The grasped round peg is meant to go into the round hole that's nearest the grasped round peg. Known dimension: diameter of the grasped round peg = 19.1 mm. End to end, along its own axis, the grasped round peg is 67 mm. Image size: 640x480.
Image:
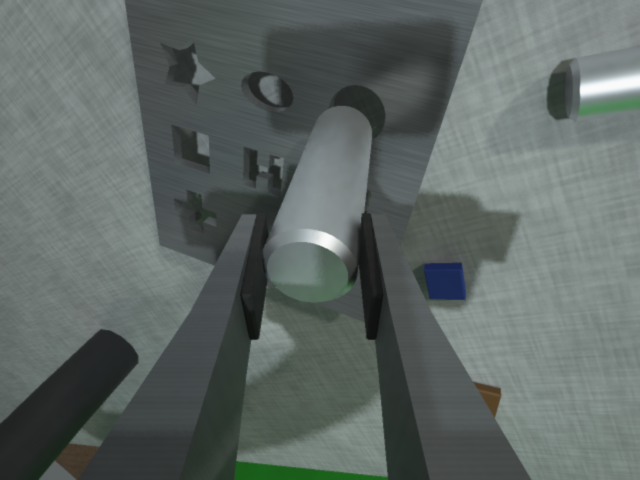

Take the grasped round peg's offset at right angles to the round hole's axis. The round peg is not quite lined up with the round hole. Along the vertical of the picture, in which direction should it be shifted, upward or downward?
Upward
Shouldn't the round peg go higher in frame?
Yes
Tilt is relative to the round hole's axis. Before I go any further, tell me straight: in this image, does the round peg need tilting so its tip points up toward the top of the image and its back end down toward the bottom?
No
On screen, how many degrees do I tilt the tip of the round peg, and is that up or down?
3°, down
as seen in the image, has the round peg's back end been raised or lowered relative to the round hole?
it's been lowered.
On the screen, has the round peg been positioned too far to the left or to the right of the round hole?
It has been positioned too far to the left.
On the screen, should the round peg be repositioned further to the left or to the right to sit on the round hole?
It should be repositioned further to the right.
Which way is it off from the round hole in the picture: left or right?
Left
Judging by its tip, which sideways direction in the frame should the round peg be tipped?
Right
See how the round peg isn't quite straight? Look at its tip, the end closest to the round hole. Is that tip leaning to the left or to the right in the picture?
Left
